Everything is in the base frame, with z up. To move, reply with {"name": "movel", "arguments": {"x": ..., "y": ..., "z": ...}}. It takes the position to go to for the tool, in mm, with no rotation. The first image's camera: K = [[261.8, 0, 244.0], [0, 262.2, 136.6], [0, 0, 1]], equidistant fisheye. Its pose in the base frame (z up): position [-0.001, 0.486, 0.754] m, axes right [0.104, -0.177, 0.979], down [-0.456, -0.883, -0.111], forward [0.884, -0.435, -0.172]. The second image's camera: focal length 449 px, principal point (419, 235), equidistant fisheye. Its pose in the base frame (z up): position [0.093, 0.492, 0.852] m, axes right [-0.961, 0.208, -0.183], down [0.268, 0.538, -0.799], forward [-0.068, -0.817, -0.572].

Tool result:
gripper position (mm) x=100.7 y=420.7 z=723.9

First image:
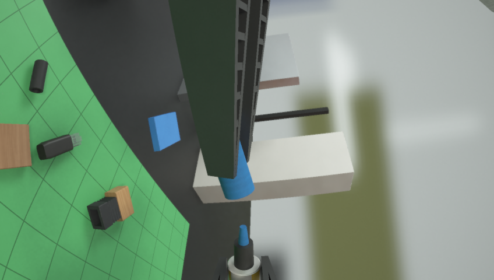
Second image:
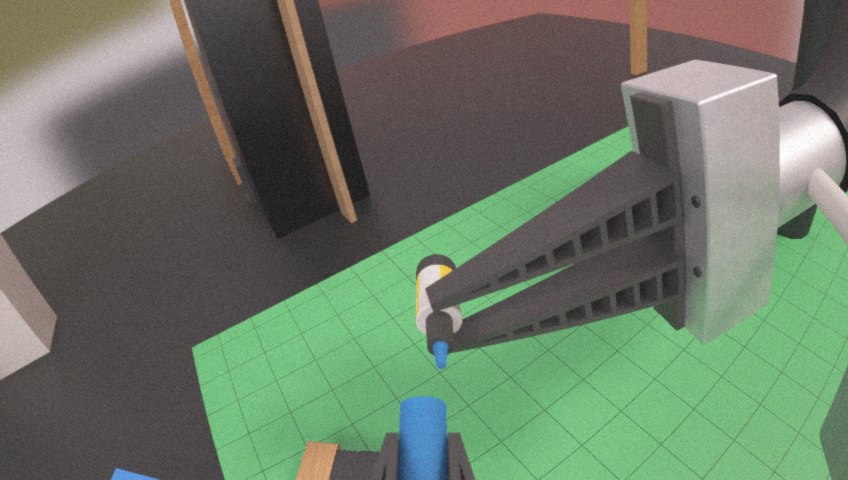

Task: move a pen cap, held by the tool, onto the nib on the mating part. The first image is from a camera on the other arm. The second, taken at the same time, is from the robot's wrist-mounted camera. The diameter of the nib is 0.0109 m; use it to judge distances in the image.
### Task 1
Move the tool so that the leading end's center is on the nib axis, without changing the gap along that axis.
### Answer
{"name": "movel", "arguments": {"x": 93.8, "y": 421.7, "z": 726.2}}
